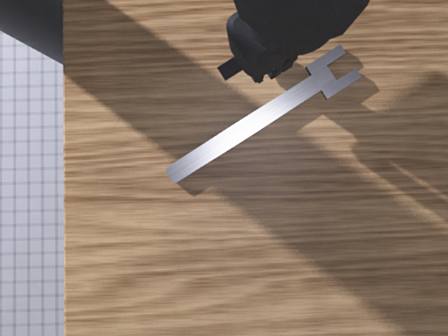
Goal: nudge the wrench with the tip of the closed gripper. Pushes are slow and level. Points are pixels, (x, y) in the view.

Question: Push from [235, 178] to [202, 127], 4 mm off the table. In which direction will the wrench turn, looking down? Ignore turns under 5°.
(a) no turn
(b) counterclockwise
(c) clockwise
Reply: c
